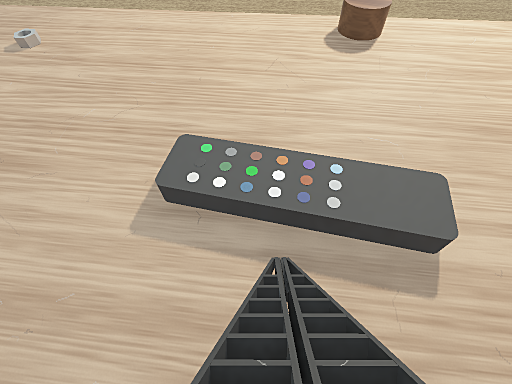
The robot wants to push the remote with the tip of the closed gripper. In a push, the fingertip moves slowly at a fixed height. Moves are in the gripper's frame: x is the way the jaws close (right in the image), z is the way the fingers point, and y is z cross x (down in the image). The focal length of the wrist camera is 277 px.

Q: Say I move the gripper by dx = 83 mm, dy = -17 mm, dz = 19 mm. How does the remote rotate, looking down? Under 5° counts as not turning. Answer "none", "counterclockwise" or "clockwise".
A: counterclockwise

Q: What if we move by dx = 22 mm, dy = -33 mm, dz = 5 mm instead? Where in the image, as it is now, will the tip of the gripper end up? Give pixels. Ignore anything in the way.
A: [322, 195]

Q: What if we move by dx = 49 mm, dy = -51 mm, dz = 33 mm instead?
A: [359, 156]

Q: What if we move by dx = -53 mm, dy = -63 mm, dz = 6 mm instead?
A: [173, 138]

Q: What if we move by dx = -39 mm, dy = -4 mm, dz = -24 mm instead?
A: [193, 278]
